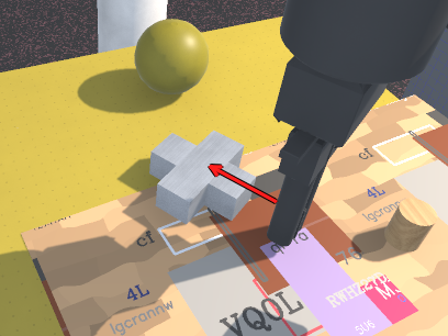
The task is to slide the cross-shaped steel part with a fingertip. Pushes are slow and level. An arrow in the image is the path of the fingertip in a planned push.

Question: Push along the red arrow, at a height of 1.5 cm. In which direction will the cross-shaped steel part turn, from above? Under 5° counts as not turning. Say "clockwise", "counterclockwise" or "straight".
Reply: counterclockwise

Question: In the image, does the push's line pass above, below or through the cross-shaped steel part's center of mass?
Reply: Above it

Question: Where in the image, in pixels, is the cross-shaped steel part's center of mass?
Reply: (200, 175)

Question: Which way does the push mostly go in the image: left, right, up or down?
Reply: left

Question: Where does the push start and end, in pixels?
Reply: From (275, 201) to (211, 166)
